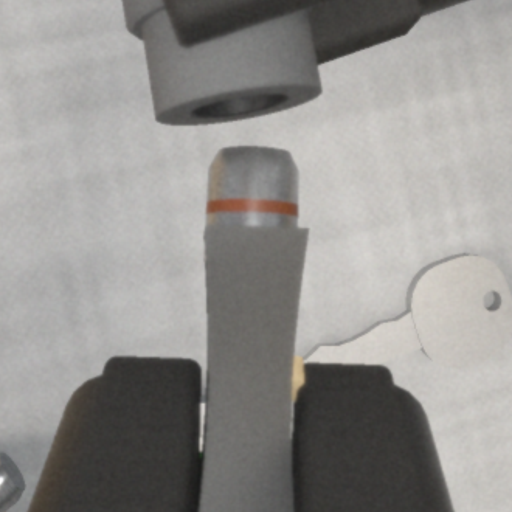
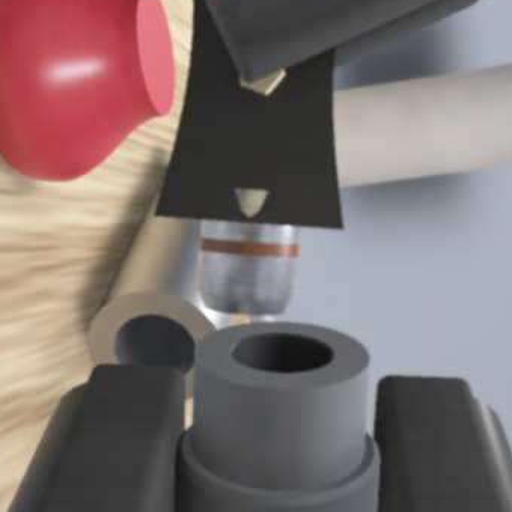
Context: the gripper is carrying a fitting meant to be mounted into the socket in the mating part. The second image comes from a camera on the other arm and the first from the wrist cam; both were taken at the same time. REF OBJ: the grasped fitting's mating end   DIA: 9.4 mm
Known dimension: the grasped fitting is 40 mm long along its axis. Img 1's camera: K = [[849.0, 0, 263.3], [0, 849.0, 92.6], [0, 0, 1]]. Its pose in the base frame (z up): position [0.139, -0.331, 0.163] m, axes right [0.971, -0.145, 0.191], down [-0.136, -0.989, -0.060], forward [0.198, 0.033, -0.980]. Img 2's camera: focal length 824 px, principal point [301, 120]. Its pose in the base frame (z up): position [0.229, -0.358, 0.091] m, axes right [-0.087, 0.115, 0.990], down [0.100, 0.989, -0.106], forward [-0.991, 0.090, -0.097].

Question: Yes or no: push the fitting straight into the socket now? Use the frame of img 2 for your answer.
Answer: No. Swing the fitting's tail end 2.0 deg left and 12.0 deg closer to the camera, pivoting on its leading end. Shift the fitting 0.38 cm right and 0.09 cm farther from the camera. Then slide it straight in.
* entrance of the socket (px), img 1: [239, 106]
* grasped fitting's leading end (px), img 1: [254, 152]
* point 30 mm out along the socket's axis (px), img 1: [293, 417]
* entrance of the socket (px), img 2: [282, 351]
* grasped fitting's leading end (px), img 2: [244, 309]
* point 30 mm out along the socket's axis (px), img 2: [295, 40]
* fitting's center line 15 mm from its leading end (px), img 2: [256, 152]
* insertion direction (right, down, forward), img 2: [-0.04, 0.99, 0.10]
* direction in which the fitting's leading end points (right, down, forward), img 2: [-0.07, 0.99, -0.11]
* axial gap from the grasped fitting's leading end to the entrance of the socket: 0.44 cm
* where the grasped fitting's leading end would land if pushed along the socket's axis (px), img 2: [242, 354]
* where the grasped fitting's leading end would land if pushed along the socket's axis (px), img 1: [247, 111]

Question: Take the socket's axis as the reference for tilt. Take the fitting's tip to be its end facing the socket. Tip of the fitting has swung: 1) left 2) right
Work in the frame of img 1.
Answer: 2
